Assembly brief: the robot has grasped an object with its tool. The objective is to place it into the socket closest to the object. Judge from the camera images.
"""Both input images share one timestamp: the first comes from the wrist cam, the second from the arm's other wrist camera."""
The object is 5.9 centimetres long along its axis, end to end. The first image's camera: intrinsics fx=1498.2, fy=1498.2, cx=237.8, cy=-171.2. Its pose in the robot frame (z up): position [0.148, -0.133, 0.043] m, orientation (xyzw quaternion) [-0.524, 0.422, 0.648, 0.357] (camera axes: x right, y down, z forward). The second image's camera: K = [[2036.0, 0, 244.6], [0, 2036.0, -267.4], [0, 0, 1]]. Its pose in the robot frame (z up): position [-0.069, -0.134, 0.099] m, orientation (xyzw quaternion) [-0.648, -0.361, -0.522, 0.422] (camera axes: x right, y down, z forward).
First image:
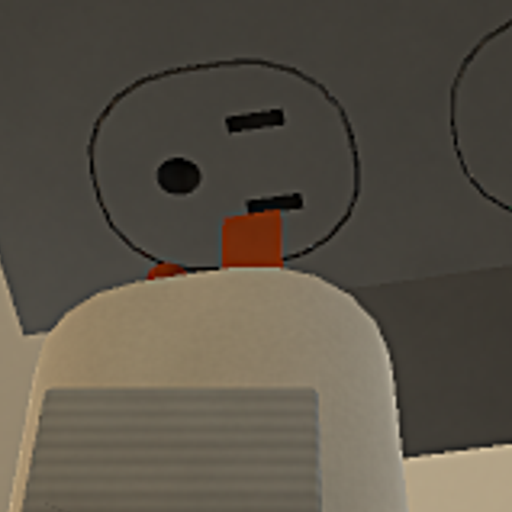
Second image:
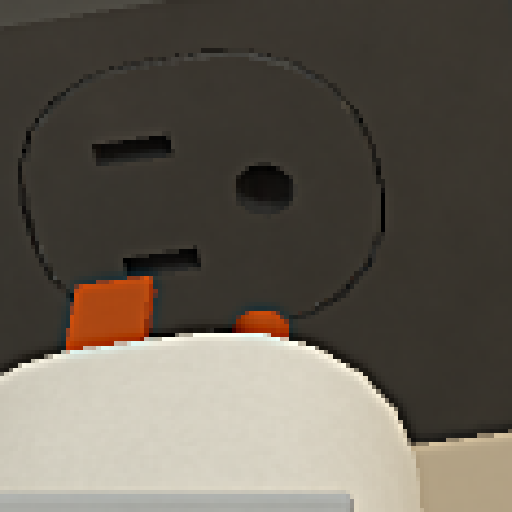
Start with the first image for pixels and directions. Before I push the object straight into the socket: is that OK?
Yes. It's lined up and straight, so guide it straight in.
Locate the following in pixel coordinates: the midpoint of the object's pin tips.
(218, 269)
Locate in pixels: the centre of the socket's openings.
(224, 169)
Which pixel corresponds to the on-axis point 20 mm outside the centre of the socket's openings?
(219, 275)
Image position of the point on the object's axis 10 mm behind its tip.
(216, 331)
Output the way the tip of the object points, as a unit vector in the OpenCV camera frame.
[0.01, -0.39, 0.92]
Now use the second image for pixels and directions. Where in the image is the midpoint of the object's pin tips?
(192, 338)
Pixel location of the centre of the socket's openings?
(201, 199)
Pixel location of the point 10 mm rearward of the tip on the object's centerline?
(184, 421)
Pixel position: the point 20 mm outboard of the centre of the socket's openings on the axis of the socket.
(190, 343)
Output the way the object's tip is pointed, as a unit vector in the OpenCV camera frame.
[0.04, -0.38, 0.92]
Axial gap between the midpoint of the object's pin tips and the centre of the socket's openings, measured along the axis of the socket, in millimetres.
19.1 mm
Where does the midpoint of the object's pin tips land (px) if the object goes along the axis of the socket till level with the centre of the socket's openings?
(203, 201)
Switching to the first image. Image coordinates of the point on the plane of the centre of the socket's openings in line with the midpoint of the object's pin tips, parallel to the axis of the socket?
(223, 167)
